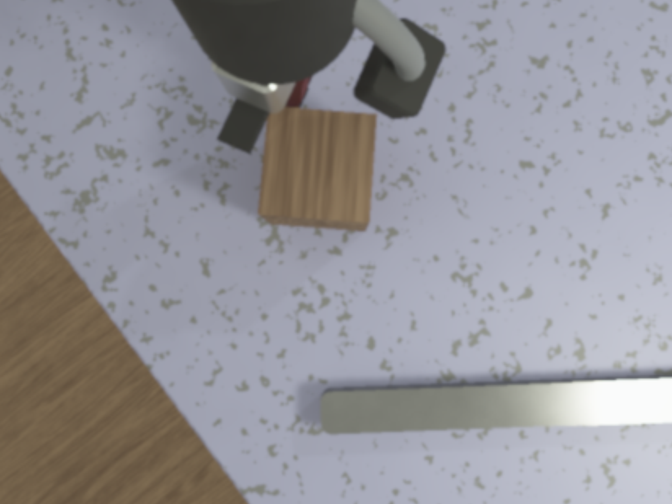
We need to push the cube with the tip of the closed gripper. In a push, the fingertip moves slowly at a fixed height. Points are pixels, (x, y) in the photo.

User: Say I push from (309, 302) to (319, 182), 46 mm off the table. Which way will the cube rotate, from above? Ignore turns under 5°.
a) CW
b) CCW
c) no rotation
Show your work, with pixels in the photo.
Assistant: In the photo, it goes mostly up.
The center of mass is at (320, 173). Projected to the push's height, it's at (319, 168).
The push's line passes through the center of mass.
Pushing up, through the center of mass, slides it with almost no turn.
Answer: c
